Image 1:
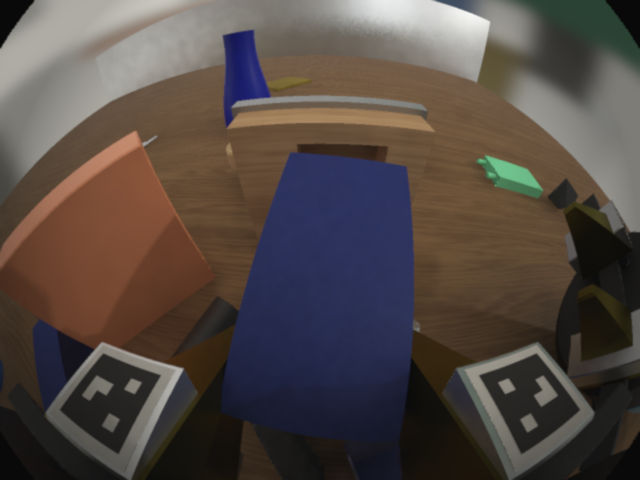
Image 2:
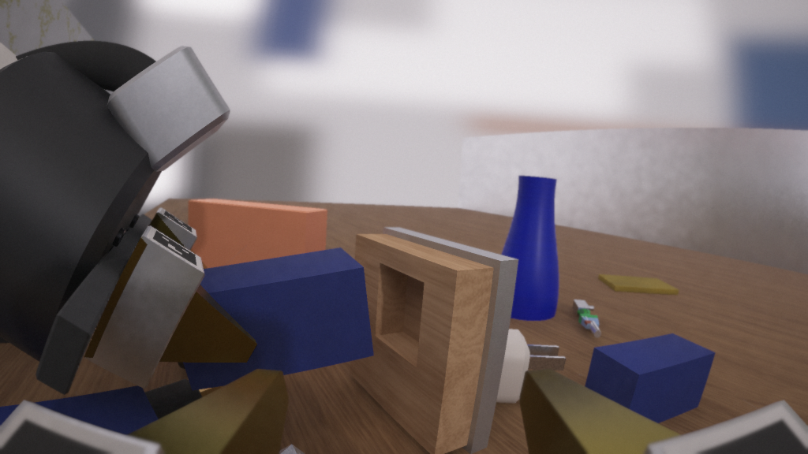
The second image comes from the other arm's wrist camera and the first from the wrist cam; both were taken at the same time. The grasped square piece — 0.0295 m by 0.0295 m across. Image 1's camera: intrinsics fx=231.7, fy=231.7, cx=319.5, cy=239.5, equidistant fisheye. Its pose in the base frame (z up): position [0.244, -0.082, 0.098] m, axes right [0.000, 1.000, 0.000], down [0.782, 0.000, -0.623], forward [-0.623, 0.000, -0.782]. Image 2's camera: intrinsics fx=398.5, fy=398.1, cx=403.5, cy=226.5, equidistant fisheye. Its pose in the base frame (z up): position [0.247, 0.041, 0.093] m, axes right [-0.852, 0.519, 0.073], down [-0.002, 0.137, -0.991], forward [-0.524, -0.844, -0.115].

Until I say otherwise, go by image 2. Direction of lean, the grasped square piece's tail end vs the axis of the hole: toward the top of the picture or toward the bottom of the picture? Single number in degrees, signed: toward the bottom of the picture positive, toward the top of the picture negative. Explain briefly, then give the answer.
Tip at (355, 298)
30 mm back along its center line: (267, 314)
If it were straight, that would be at (268, 304)
The difference has a component of 9.5 px toward the bottom of the picture
At about 3.16 px/mm, that's 9.5 / 3.16 = 3.0 mm
Its tail end leans asin(3.0 / 30) = 6° that way, so its tip points toward the top of the picture
Final answer: +6
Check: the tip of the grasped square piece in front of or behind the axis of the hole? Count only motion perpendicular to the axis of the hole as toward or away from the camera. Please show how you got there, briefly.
Image 2: tip at (355, 298), hole at (396, 312)
Image 1: tip at (344, 195), hole at (340, 180)
Let g be the gap along the axis, d the offset away from image 2's camera, and s the offset downward in image 2
s ≈ -6.4 mm
In image 2 it looks 13.1 mm out along the axis: 0.87 g + 0.5 d + 0.01 s = 13.1
In image 1 it looks 0.6 mm across the axis (right is positive): -0.98 d + 0.21 s = 0.6
Solving: g = 16.3 mm, d = -2.0 mm
Final answer: in front
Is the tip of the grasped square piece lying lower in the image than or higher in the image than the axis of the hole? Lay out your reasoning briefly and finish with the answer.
Tip at (355, 298), hole at (396, 312)
Gap along the axis ≈ 16.3 mm
Pushed straight in, it lands at (397, 294)
Its miss has a component of 17.8 px toward the top of the picture
Scale that way ≈ 2.78 px/mm
Offset = 17.8 / 2.78 = 6.4 mm
Final answer: higher
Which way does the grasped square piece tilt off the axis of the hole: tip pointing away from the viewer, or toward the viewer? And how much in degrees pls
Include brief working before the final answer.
If it were straight, the grasped square piece would be seen about 66° from end-on
It's seen about 78° from end-on
Its tail end leans 78 - 66 = 12° away from the viewer, so its tip points toward the viewer
Final answer: toward, 12°
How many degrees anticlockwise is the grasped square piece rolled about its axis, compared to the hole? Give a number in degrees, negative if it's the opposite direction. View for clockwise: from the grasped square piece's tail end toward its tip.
0
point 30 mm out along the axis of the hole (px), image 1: (347, 246)
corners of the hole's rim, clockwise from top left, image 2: (379, 262), (424, 282), (416, 367), (375, 335)
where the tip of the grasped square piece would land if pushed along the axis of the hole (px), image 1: (340, 165)
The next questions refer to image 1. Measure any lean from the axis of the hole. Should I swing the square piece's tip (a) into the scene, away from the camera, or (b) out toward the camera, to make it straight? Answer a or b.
a
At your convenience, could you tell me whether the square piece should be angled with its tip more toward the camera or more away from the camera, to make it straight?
Away
